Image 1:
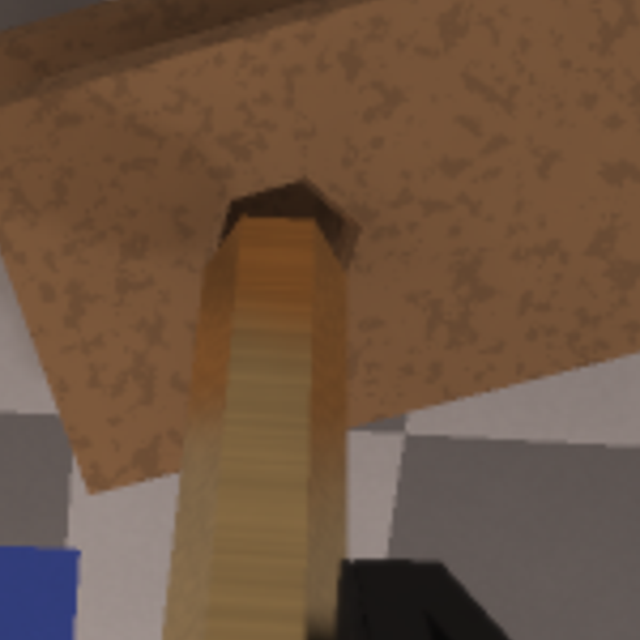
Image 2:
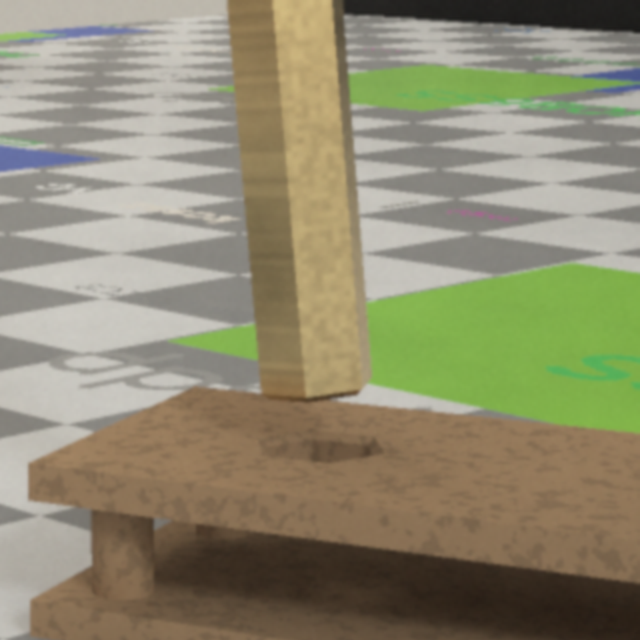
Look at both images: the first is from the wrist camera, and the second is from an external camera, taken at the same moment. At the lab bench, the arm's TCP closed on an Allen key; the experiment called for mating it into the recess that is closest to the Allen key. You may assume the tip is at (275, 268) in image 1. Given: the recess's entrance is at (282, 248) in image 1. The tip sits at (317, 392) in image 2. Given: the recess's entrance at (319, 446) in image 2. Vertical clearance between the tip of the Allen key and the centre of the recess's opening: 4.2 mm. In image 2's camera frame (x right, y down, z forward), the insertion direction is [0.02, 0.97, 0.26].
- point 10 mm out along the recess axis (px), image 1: (293, 317)
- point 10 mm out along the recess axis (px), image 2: (321, 323)
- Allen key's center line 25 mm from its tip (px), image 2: (291, 78)
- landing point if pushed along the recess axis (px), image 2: (316, 443)
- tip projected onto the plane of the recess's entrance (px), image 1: (271, 240)
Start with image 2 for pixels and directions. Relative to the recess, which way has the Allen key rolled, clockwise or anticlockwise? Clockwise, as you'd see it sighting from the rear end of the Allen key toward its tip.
clockwise
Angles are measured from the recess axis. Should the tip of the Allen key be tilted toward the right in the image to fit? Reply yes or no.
no
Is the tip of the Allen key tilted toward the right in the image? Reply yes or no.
yes
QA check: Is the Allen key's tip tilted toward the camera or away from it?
The tip is tilted 2° toward the camera.
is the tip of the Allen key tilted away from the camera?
no
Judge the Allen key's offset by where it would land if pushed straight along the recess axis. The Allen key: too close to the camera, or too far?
Too far
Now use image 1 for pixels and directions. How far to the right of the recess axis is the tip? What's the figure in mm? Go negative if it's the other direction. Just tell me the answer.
-0.7
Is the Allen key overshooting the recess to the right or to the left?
left
